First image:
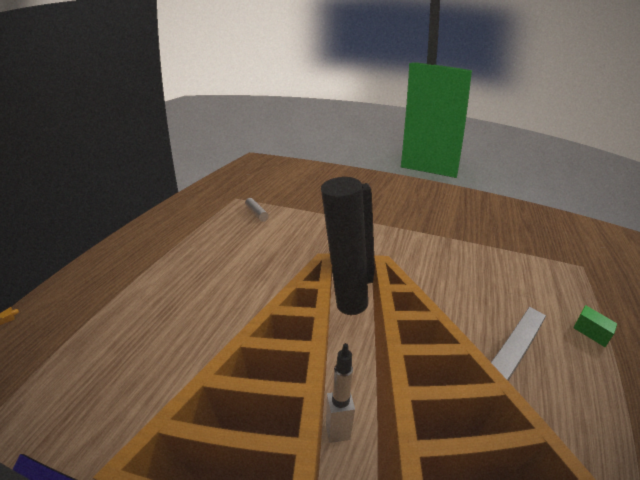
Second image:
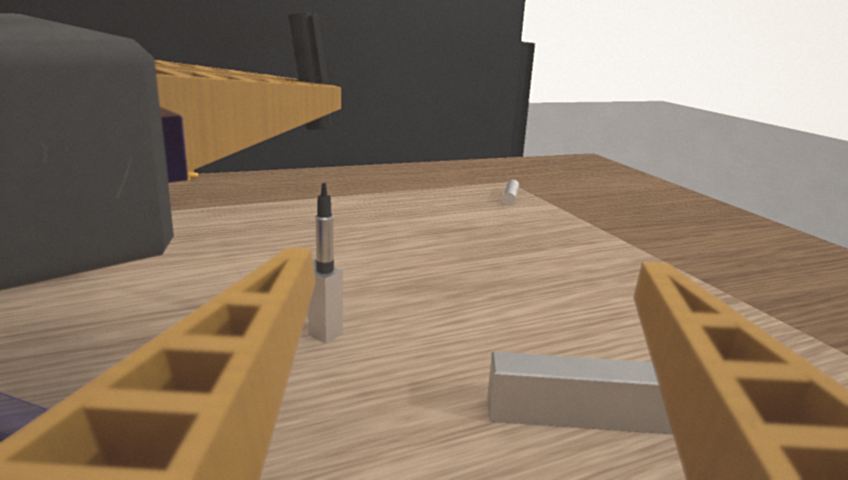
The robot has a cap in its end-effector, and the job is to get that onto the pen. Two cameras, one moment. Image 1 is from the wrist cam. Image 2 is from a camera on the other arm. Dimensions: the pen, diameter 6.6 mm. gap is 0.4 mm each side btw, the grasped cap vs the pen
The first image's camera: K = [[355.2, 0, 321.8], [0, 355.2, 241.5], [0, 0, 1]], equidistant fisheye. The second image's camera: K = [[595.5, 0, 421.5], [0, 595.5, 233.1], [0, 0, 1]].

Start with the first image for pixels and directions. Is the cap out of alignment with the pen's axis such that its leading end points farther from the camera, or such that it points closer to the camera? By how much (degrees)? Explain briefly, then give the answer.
If it were straight, the cap would be seen about 48° from end-on
It's seen about 43° from end-on
Its tail end leans 48 - 43 = 5° closer to the camera, so its leading end points farther from the camera
So: Farther, 5°
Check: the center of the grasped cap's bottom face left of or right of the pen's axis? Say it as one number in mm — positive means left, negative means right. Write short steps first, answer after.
Leading end at (352, 303), pen at (345, 345)
Gap along the axis ≈ 24.6 mm
Pushed straight on, it lands at (348, 350)
Its miss has a component of 3.2 px right
Scale that way ≈ 2.59 px/mm
Offset = 3.2 / 2.59 = 1.2 mm
So: -1.2
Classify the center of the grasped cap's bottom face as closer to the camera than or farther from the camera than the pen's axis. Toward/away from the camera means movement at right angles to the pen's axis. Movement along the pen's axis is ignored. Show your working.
The first image: leading end at (352, 303), pen at (345, 345)
The second image: leading end at (318, 127), pen at (323, 183)
Let g be the gap along the axis, d the offset away from the first image's camera, and s the offset to the right in the first image
s ≈ 1.2 mm
In the first image it looks 14.0 mm out along the axis: 0.66 g + 0.75 d - 0.01 s = 14.0
In the second image it looks 22.9 mm out along the axis: 0.96 g + 0.14 d - 0.25 s = 22.9
Solving: g = 24.6 mm, d = -3.0 mm
So: Closer
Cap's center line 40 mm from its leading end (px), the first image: (342, 200)
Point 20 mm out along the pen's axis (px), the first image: (348, 307)
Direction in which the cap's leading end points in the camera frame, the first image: [0.12, 0.80, 0.59]
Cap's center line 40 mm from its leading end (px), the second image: (303, 25)
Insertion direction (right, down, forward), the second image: [-0.05, 0.93, 0.36]
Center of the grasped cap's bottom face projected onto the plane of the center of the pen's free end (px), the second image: (319, 184)
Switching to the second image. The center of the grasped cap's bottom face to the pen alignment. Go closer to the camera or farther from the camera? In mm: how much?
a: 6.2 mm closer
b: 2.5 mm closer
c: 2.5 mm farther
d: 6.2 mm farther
c
